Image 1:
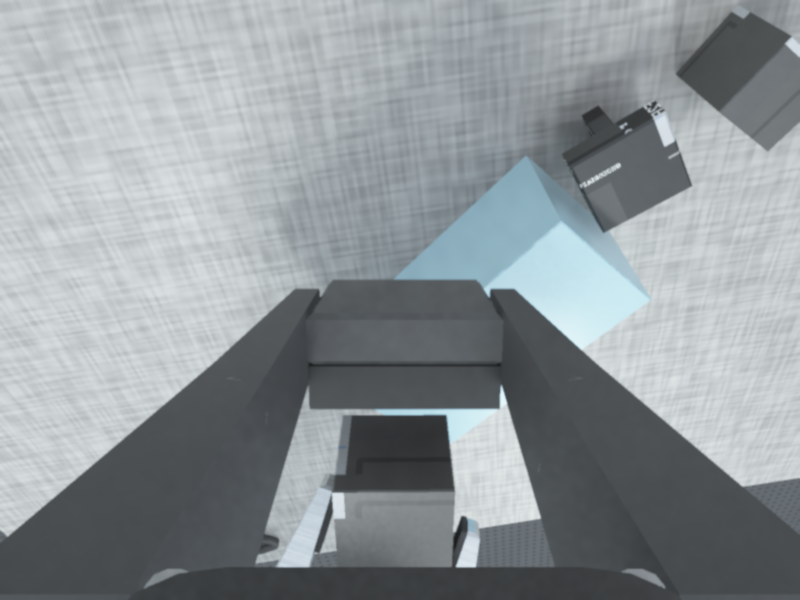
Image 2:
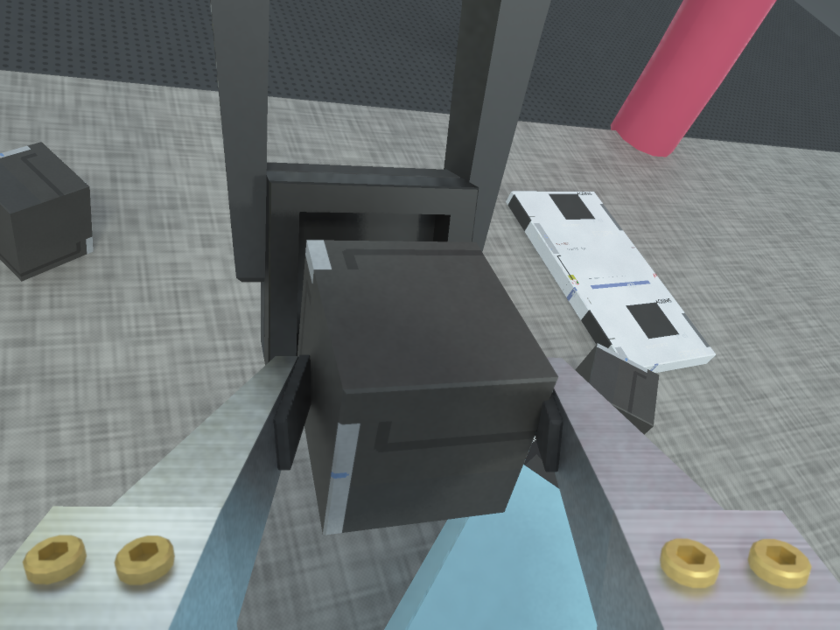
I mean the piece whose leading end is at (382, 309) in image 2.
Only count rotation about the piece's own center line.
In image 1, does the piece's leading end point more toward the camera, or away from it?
Toward
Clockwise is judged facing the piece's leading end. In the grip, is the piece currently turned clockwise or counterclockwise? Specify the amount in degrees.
10° counterclockwise
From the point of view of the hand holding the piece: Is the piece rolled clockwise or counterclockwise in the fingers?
Clockwise
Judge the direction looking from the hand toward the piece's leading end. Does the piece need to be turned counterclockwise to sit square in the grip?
Yes
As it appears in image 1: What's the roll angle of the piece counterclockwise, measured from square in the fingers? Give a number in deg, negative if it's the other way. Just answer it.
10
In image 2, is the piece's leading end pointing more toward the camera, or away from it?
Away
